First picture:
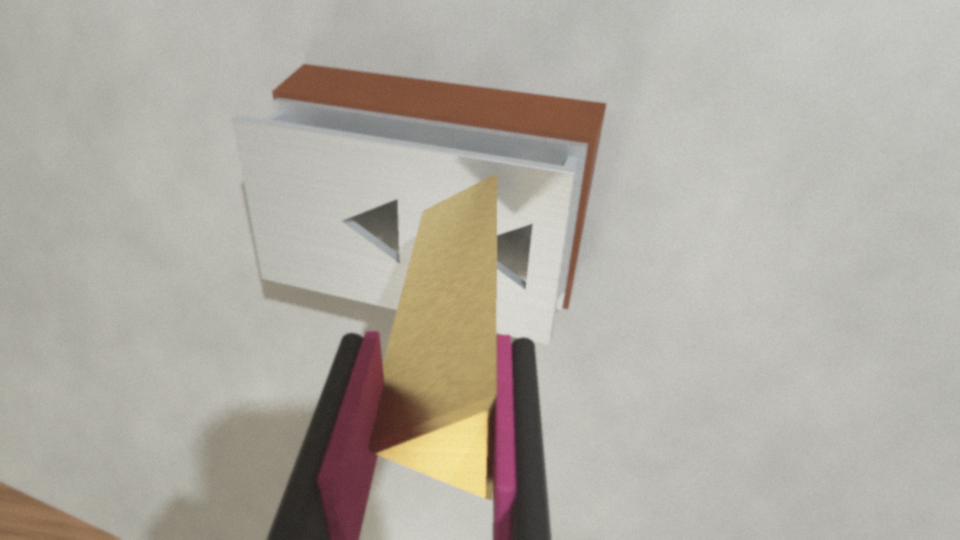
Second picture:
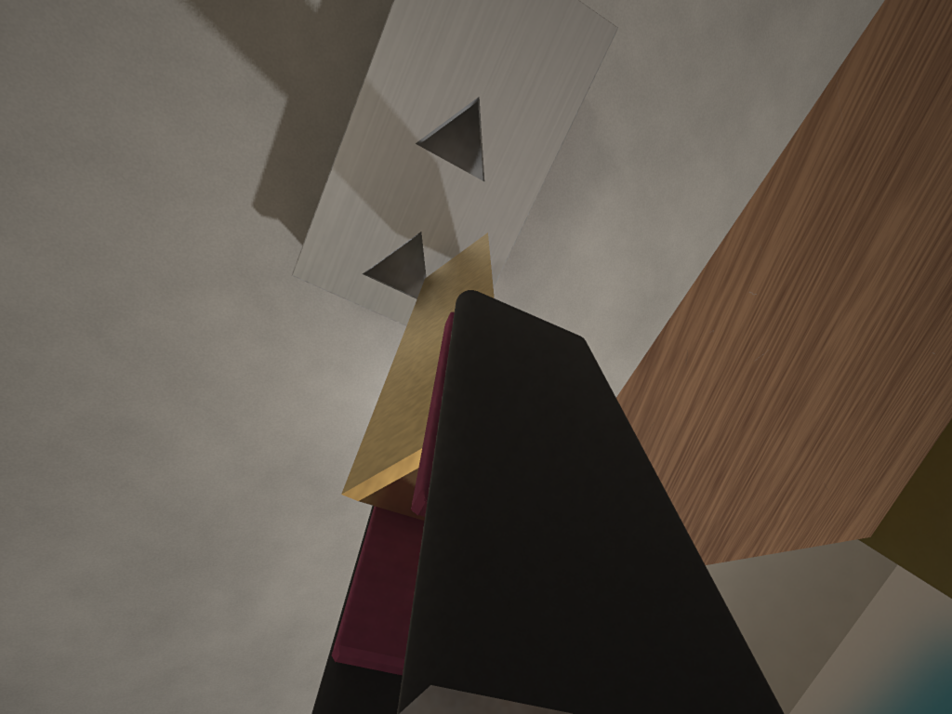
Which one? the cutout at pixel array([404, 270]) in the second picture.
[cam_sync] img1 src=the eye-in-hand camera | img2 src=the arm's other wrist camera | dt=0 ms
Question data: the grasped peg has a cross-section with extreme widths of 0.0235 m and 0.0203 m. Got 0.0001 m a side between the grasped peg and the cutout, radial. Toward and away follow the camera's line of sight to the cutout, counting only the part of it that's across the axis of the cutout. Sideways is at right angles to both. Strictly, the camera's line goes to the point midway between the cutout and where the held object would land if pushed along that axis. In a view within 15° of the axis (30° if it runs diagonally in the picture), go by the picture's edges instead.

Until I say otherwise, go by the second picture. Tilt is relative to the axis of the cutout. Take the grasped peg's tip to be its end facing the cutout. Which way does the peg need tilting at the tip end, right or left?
Left

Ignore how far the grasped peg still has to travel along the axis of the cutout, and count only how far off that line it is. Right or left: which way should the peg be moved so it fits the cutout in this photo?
left

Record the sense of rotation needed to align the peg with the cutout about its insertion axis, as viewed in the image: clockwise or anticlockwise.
clockwise

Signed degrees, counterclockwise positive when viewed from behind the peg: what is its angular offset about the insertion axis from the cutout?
+2

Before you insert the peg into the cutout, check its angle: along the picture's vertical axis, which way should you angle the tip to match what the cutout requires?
Down

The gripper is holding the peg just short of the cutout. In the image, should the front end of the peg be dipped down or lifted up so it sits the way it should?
down

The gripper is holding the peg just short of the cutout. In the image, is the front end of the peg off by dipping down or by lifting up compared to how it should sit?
up
